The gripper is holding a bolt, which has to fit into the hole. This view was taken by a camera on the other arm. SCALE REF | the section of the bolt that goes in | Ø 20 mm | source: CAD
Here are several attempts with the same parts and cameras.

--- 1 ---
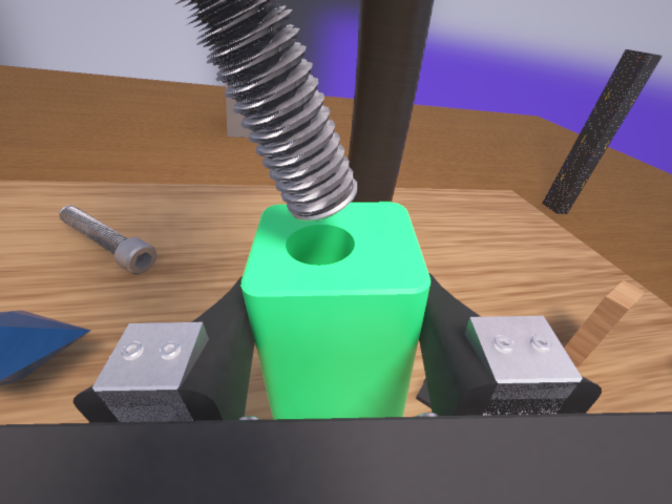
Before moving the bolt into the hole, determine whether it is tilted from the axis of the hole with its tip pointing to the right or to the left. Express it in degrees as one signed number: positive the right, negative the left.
20

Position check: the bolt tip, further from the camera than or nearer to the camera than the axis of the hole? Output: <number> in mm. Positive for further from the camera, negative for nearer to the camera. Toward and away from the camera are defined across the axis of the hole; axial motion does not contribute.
-0.6
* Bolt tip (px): (324, 199)
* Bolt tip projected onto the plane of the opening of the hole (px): (325, 244)

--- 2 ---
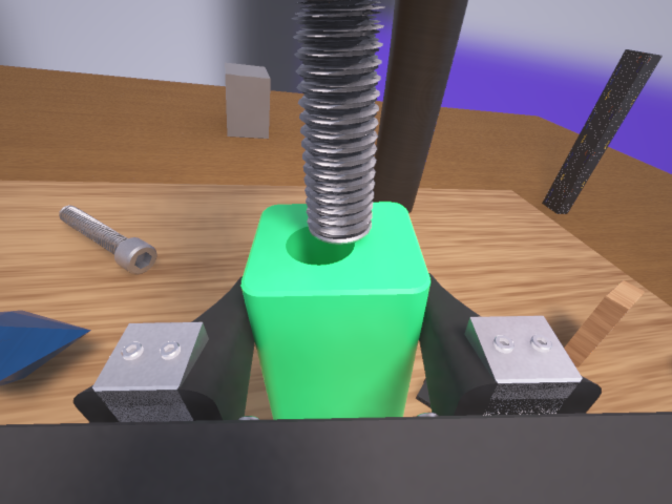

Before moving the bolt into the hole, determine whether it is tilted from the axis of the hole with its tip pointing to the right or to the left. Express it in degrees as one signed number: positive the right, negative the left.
0

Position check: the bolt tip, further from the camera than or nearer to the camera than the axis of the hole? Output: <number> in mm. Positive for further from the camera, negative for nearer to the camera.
5.3
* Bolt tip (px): (339, 227)
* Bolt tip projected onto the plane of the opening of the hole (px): (339, 232)

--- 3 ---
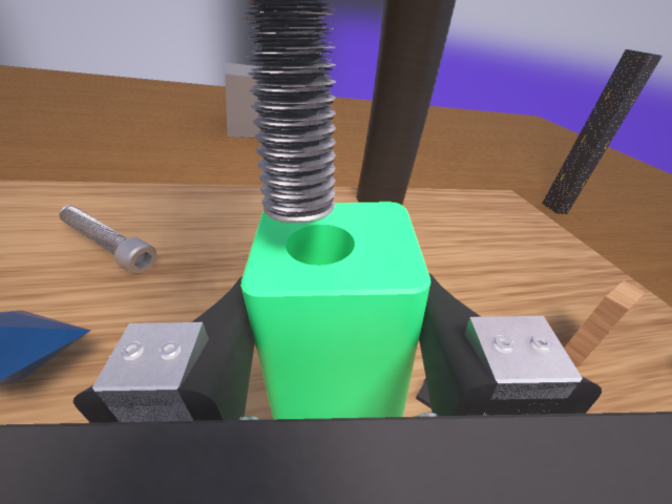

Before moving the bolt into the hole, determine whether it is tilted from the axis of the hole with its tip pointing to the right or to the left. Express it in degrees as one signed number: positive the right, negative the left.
-2

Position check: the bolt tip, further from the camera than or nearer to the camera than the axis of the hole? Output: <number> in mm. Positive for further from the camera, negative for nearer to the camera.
-0.4
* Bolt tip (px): (299, 208)
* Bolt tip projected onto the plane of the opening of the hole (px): (302, 245)

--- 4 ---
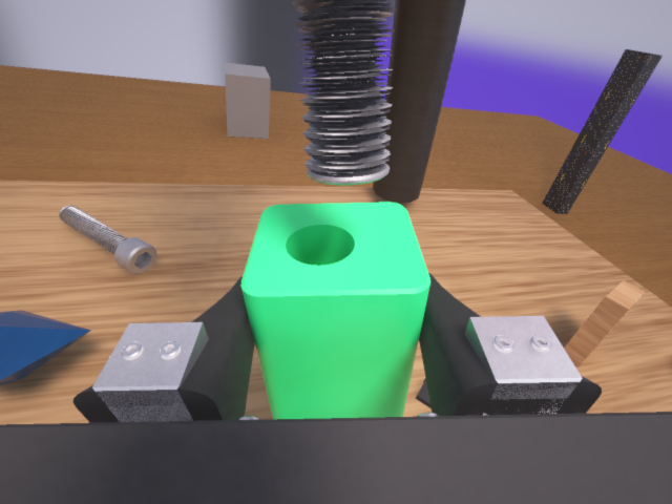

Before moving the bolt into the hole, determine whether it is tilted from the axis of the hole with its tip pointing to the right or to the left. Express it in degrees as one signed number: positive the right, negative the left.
1

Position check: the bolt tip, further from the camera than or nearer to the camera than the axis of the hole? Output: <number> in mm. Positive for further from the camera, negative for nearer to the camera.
-7.8
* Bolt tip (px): (347, 173)
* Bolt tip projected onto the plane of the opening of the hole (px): (347, 259)

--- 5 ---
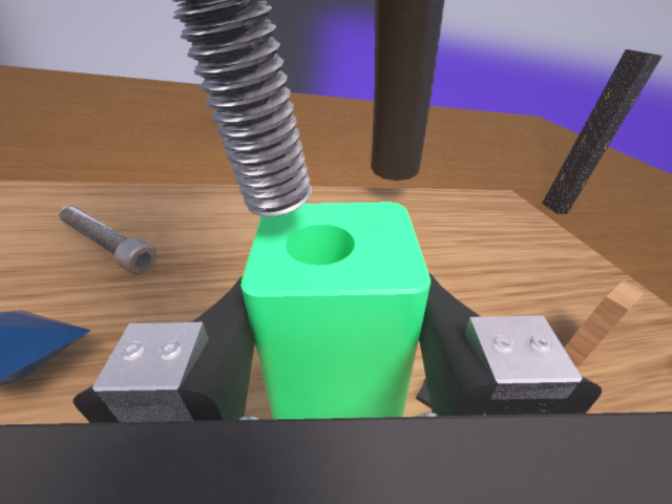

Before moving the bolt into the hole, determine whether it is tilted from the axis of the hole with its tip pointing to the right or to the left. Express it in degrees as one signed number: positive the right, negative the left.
8

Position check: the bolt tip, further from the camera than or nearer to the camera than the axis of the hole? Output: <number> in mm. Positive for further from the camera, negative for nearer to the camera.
7.8
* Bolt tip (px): (279, 198)
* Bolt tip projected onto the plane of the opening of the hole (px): (283, 231)

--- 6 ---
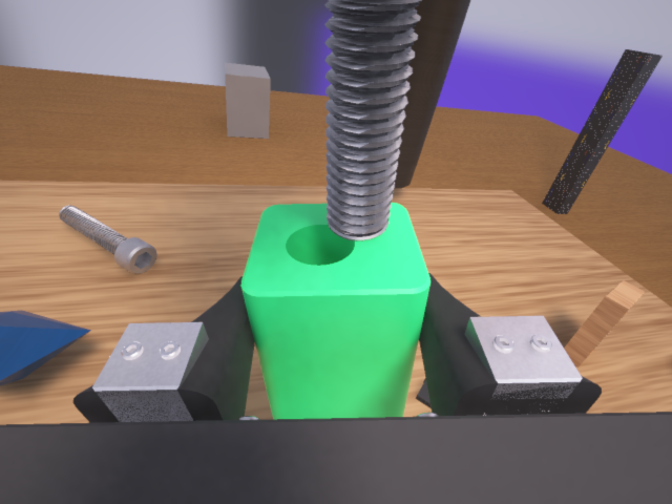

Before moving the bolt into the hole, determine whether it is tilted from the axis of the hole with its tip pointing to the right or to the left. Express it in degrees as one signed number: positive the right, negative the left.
-2

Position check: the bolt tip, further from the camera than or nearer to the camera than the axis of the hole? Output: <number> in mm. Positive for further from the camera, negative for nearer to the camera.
9.5
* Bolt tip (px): (357, 222)
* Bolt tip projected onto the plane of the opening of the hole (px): (357, 225)

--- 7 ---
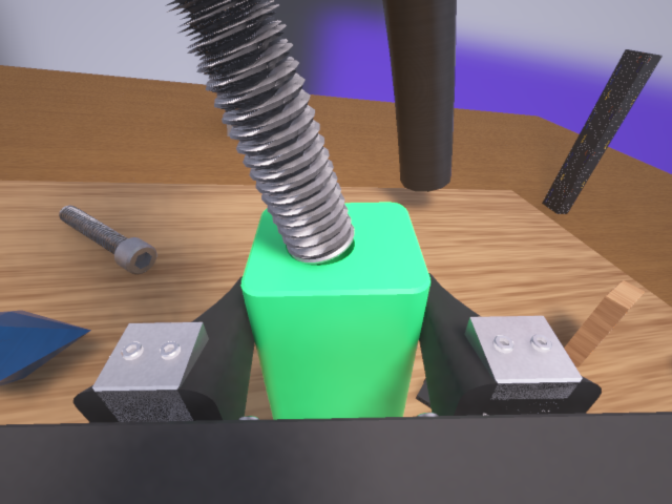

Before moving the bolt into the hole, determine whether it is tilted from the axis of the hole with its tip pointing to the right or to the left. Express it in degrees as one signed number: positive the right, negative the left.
16

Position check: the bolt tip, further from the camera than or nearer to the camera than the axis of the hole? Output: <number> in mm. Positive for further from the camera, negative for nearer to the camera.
-3.0
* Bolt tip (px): (322, 241)
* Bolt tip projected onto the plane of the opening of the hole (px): (322, 249)

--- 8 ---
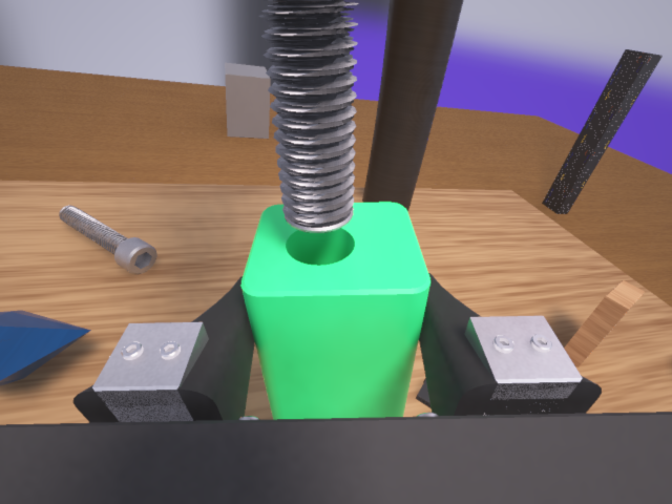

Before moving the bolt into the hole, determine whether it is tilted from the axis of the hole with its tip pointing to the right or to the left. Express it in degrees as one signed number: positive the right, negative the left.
0

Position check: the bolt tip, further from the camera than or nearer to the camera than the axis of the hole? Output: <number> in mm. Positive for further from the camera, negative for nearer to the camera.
0.0
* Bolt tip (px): (318, 215)
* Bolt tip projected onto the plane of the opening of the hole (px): (320, 243)
